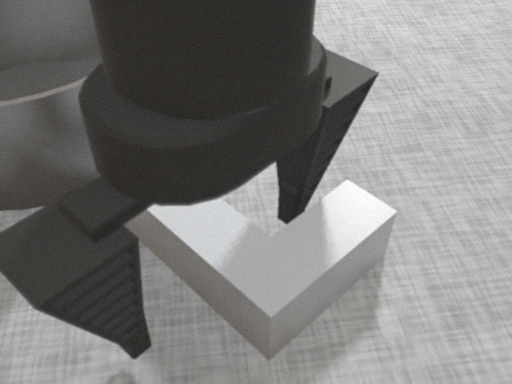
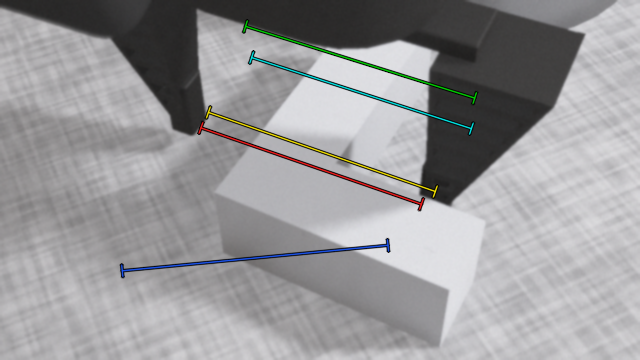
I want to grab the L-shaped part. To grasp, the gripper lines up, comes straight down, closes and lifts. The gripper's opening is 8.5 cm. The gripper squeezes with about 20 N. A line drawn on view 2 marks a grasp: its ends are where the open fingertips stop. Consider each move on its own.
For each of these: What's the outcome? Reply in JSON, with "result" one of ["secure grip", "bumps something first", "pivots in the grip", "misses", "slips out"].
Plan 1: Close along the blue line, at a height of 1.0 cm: {"result": "bumps something first"}
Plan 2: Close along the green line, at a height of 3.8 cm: {"result": "misses"}
